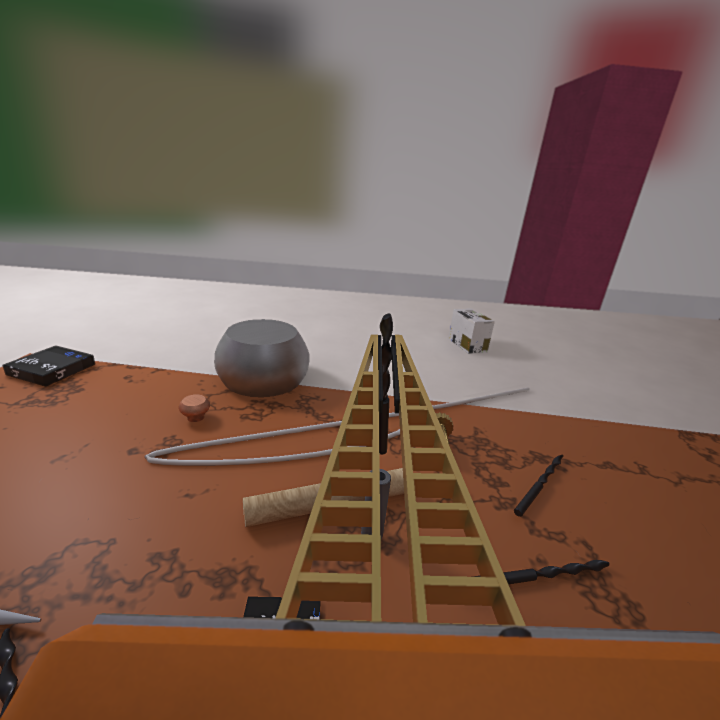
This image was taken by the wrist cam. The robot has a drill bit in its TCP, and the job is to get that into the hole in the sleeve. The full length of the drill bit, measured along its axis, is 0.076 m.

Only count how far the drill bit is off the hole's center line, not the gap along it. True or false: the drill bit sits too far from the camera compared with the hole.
True
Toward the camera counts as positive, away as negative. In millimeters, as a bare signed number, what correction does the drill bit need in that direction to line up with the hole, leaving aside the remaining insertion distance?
3.2
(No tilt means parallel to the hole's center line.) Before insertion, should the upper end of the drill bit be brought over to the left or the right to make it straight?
right
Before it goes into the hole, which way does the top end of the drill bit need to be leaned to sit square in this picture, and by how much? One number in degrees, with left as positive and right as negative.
-3°
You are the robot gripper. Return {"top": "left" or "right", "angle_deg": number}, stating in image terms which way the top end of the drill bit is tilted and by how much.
{"top": "left", "angle_deg": 3}
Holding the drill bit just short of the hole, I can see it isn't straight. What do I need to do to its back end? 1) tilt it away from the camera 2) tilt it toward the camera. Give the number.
1
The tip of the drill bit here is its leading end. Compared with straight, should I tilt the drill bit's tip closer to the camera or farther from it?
Closer to the camera.
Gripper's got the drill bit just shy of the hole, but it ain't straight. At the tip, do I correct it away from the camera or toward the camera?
Toward
